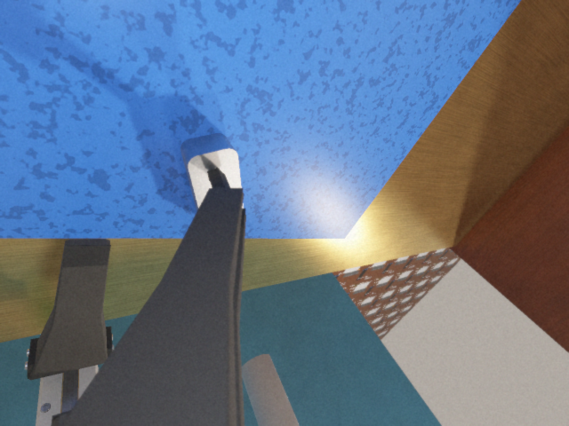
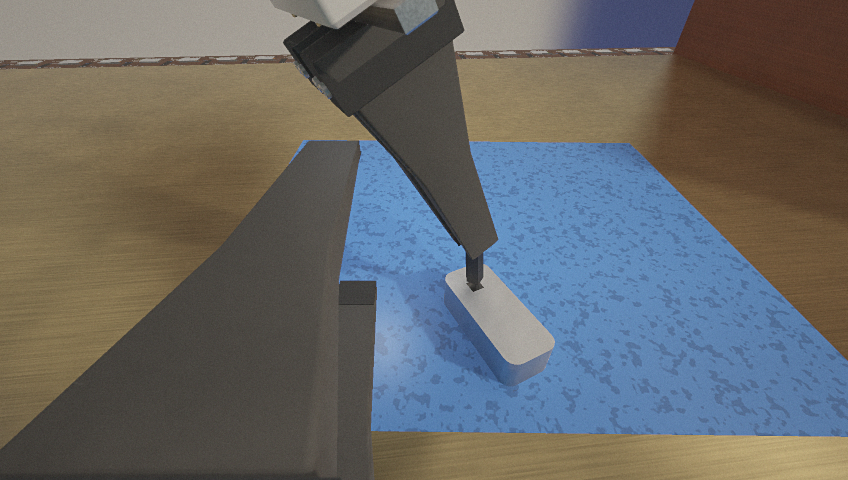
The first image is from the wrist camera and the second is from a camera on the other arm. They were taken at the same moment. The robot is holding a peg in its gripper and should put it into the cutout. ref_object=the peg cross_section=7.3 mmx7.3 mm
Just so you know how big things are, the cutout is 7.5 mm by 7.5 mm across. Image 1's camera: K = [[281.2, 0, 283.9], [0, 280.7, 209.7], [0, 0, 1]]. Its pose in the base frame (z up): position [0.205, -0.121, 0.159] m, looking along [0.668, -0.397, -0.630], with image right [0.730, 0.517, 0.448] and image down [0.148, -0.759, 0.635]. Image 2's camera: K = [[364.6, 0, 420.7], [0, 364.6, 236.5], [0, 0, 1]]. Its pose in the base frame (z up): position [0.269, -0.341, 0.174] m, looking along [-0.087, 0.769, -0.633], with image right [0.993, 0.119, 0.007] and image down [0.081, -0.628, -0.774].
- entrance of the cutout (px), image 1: (214, 174)
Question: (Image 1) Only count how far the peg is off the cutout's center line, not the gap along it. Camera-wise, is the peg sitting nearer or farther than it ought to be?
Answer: nearer
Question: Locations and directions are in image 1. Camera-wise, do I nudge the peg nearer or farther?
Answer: farther
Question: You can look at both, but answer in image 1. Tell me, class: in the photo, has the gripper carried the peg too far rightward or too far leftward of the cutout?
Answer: It has carried it too far rightward.
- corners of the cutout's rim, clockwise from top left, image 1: (206, 171), (219, 168), (221, 178), (209, 181)
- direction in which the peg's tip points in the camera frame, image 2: [0.10, 0.78, 0.61]
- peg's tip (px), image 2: (475, 279)
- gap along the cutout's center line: 2.7 mm
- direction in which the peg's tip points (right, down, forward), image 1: [-0.37, -0.61, 0.70]
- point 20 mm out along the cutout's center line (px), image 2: (478, 259)
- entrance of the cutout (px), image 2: (475, 285)
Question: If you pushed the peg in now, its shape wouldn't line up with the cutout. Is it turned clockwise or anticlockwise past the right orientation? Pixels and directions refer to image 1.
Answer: It's turned anticlockwise past it.
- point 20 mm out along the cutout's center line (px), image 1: (224, 194)
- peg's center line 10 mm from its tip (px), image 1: (219, 183)
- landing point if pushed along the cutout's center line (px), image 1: (215, 171)
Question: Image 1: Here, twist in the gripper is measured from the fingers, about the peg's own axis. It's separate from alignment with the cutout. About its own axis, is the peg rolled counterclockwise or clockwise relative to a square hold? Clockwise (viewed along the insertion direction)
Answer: counterclockwise
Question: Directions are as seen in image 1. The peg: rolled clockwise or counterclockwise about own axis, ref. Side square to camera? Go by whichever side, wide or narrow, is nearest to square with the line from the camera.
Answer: counterclockwise
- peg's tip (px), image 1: (216, 174)
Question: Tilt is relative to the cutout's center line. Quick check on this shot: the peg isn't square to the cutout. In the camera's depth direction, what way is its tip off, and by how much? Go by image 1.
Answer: Away from the camera, 5°
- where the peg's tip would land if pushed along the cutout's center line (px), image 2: (474, 282)
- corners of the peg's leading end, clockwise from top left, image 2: (471, 273), (483, 277), (478, 285), (466, 281)
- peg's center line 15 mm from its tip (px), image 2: (474, 260)
